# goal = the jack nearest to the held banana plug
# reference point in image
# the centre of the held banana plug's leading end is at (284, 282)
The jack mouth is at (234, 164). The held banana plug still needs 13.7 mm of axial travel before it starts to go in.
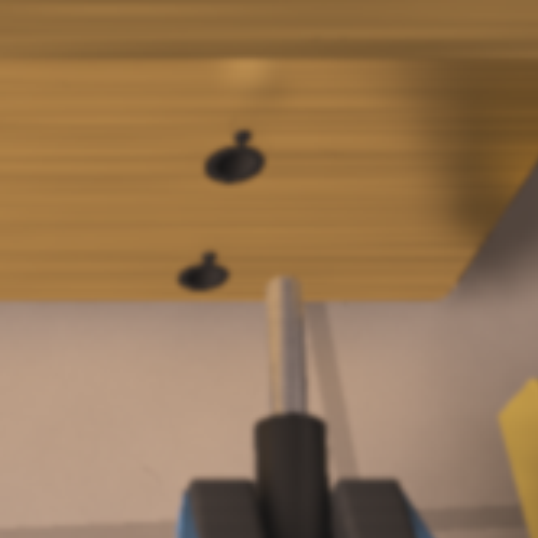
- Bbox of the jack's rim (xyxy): [214, 151, 254, 177]
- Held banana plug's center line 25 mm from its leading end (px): (292, 489)
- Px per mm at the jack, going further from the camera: 5.4
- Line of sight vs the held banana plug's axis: 58°
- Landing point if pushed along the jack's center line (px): (272, 183)
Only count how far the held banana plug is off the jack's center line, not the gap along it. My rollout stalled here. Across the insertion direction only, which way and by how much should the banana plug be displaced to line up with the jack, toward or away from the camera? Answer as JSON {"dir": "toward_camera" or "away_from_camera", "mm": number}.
{"dir": "toward_camera", "mm": 4.6}
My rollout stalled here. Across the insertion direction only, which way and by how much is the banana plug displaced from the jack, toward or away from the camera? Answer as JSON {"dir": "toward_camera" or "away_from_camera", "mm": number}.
{"dir": "away_from_camera", "mm": 4.6}
